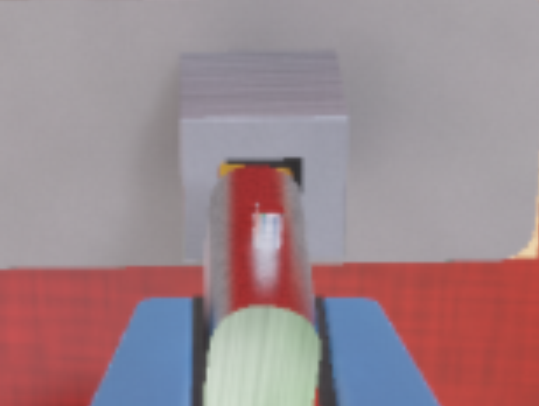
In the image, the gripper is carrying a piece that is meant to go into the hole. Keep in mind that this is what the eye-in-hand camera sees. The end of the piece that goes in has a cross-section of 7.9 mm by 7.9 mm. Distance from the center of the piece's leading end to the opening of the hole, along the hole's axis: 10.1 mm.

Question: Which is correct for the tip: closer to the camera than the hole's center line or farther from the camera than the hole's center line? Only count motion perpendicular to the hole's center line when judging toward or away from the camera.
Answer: Closer
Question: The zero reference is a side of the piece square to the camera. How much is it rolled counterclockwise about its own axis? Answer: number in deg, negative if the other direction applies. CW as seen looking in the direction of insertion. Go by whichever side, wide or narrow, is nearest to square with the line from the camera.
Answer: -8.7
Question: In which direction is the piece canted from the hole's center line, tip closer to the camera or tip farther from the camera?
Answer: Farther
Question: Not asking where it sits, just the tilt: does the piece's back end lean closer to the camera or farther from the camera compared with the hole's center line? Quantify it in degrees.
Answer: 4.4° closer
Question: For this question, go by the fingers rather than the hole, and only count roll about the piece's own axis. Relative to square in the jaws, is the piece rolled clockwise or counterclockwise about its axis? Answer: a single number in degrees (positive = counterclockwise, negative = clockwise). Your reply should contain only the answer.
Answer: -5.5
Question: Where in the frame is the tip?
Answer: [251, 196]
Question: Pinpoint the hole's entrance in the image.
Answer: [264, 191]
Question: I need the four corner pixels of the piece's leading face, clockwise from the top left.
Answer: [219, 161], [290, 167], [282, 230], [213, 224]
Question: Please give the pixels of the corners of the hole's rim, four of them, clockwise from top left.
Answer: [226, 159], [302, 158], [301, 222], [226, 223]
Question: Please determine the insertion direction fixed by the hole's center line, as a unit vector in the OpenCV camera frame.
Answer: [-0.01, -0.38, 0.93]
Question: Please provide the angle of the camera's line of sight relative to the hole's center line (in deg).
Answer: 32.8
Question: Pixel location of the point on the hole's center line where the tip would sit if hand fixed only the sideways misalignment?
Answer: [267, 240]
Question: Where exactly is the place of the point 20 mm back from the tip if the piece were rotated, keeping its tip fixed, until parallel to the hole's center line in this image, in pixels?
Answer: [258, 307]
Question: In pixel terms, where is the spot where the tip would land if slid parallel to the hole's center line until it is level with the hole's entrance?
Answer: [248, 148]
